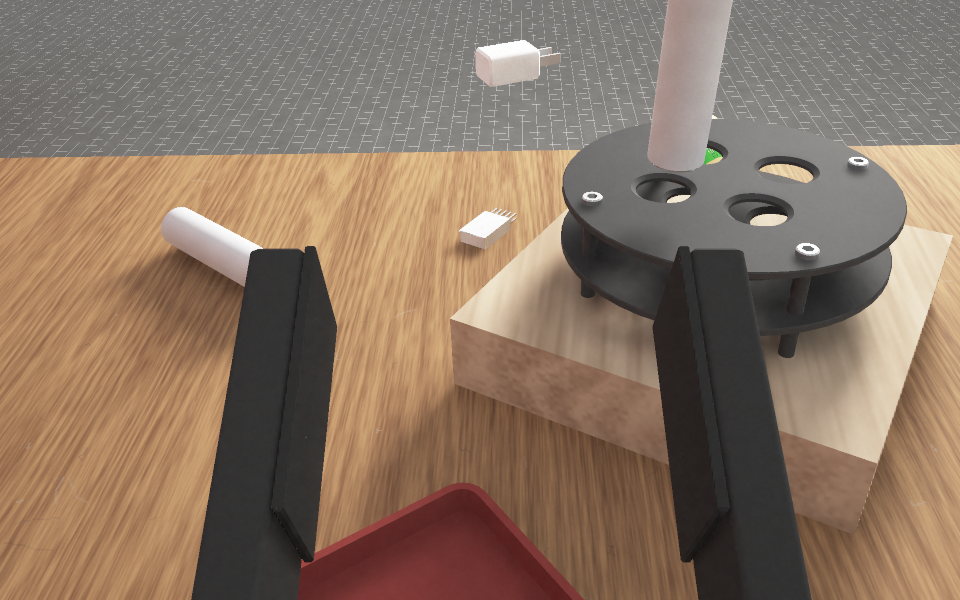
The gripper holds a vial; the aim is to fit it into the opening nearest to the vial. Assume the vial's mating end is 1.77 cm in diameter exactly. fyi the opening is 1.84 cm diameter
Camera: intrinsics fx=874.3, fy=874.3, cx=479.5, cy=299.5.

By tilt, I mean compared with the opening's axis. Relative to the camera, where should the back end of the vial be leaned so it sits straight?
Away from the camera
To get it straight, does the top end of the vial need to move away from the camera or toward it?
Away
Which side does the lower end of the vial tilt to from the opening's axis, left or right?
Left
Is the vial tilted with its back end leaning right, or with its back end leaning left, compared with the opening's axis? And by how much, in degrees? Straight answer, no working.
Right, 3 degrees
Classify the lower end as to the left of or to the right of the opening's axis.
Right
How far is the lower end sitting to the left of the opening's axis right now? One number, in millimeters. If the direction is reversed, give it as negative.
-2.8
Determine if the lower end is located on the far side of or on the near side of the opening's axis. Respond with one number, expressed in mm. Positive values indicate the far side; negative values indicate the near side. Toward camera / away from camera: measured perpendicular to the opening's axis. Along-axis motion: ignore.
-9.7
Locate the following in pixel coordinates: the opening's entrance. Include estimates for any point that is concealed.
(663, 187)
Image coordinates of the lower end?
(675, 160)
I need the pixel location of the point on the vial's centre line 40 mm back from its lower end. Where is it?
(694, 36)
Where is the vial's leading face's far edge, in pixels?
(676, 148)
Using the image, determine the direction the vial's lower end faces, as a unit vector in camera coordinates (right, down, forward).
[0.00, 0.80, 0.61]
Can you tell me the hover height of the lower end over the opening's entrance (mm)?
14.8 mm
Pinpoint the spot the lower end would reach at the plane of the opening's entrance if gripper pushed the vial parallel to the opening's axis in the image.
(670, 201)
